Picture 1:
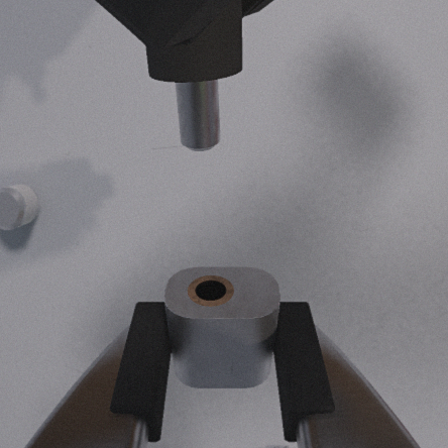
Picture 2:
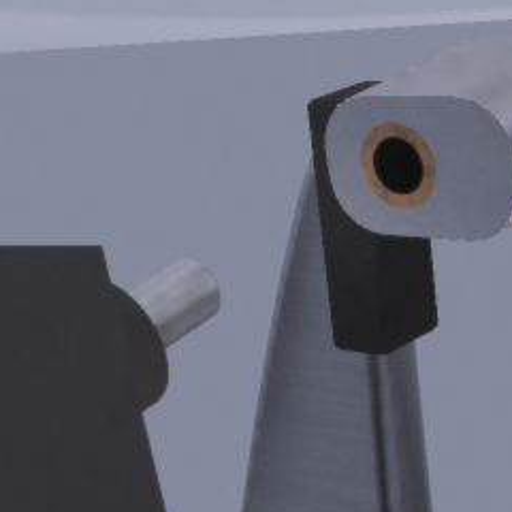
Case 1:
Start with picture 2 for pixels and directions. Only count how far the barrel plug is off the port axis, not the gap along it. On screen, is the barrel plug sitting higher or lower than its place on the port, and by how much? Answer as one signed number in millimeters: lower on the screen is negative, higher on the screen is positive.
-0.9 mm
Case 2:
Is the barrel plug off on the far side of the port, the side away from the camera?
Yes
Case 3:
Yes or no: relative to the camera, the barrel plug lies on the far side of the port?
Yes
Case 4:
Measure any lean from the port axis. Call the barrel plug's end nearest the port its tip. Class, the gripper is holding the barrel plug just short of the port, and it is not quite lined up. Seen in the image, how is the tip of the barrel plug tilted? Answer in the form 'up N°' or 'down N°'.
up 3.8°
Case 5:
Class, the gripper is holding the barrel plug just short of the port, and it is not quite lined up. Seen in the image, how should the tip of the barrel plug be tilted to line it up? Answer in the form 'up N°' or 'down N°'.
down 3.8°
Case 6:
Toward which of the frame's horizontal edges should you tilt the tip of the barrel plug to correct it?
Toward the bottom edge
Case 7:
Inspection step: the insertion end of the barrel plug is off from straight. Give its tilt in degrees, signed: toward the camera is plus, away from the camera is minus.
4.0°
